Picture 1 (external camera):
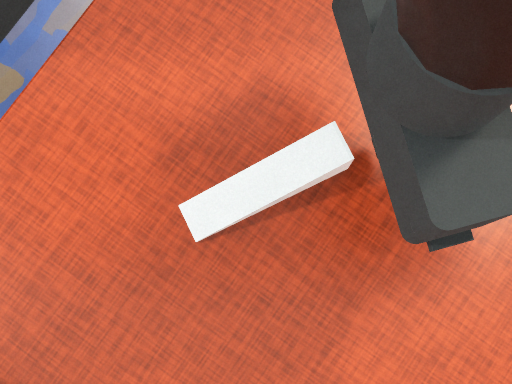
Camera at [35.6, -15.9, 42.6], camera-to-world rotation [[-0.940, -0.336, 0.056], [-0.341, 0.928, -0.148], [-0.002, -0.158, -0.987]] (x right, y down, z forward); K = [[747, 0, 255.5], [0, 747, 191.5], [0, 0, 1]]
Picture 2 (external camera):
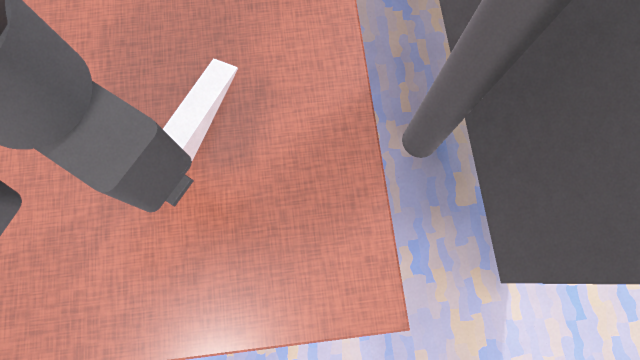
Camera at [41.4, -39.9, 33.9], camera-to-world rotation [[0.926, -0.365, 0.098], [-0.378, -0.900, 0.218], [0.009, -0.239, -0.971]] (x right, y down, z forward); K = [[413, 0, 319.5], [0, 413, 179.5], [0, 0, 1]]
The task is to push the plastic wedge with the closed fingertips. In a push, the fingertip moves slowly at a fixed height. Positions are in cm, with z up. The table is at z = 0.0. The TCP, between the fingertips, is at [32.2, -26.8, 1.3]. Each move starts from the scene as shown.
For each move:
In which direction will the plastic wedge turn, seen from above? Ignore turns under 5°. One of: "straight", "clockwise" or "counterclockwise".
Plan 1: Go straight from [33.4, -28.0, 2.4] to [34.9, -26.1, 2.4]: straight
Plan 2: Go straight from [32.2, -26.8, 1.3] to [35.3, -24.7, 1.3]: straight
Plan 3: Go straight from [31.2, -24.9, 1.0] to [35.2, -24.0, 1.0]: counterclockwise
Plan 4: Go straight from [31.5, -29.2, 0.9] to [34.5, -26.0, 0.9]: straight
